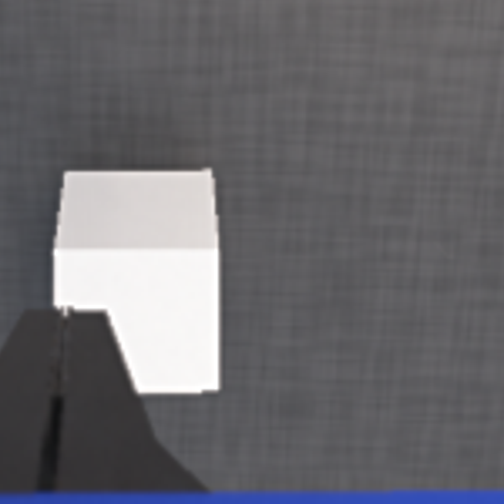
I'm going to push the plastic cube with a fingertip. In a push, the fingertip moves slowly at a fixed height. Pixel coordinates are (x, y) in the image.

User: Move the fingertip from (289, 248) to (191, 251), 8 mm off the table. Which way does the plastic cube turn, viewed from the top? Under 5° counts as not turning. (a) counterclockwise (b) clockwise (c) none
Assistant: c
